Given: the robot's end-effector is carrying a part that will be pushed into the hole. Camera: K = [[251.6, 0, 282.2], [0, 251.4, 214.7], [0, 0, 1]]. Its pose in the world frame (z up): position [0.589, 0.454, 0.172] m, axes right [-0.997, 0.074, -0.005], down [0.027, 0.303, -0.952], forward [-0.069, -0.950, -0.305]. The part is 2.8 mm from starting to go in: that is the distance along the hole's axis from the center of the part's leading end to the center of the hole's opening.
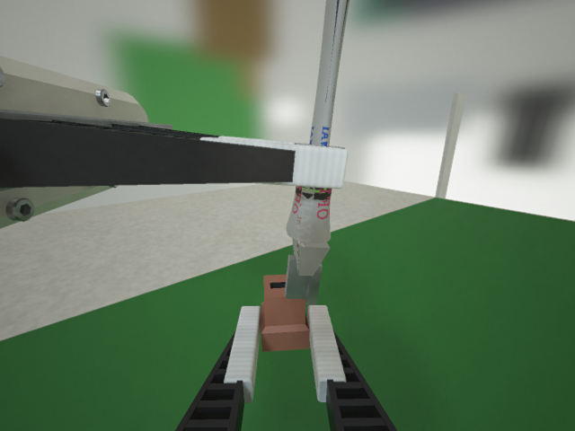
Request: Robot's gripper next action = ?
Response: Swing the part's rear end 6° to the left, pivoting on its tip. Move the part 5.6 mm to the left and 10.7 mm further from the camera. Then push it straight in.
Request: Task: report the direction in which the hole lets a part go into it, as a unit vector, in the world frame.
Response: [-0.01, 0.00, -1.00]
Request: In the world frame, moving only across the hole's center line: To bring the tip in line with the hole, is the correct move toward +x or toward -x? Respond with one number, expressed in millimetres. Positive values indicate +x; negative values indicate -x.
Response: 4.5
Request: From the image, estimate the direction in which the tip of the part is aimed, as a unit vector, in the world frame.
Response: [0.09, -0.01, -1.00]
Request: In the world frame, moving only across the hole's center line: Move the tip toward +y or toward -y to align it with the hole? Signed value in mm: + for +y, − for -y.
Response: -11.2
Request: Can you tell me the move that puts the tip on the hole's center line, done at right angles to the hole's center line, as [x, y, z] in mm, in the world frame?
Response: [4.5, -11.2, 0.0]
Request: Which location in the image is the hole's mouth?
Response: (283, 284)
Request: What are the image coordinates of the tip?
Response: (299, 296)
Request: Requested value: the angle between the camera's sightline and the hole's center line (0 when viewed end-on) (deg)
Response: 57°
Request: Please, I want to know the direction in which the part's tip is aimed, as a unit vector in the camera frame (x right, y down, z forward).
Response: [-0.09, 0.95, 0.30]
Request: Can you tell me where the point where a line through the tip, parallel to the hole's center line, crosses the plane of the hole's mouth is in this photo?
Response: (299, 303)
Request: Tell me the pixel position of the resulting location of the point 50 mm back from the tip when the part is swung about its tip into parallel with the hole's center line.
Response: (301, 139)
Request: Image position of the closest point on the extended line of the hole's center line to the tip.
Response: (283, 278)
